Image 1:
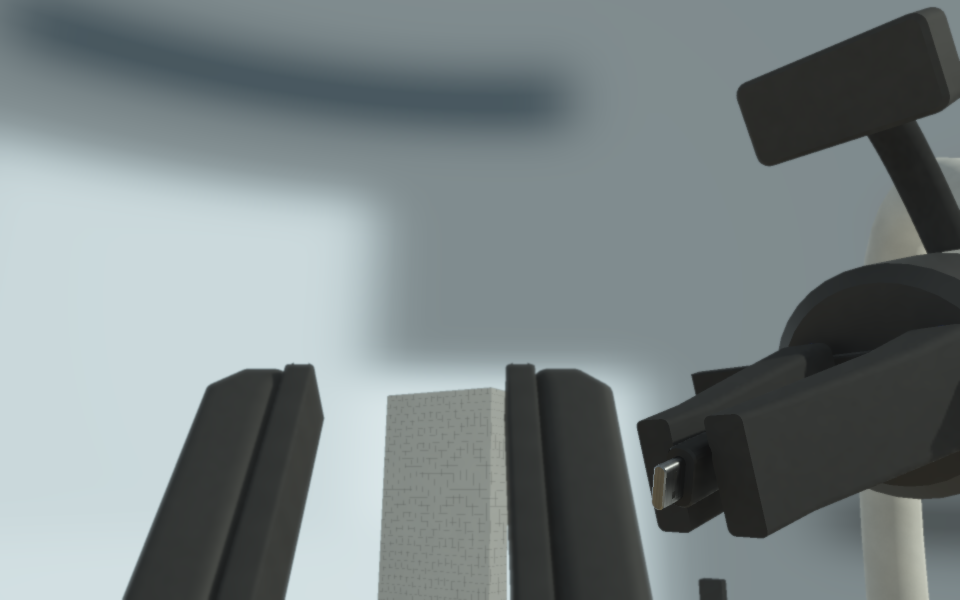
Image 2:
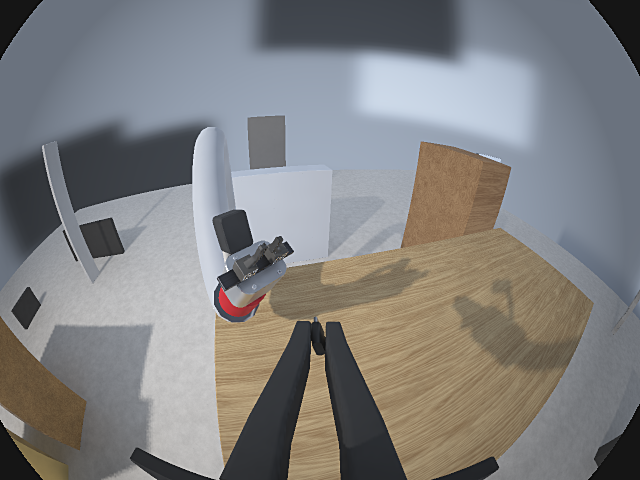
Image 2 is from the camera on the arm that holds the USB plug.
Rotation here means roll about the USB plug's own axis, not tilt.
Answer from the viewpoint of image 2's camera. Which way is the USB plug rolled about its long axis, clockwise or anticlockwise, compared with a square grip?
Anticlockwise

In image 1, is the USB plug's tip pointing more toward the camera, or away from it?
Toward

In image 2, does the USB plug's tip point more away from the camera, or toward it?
Away
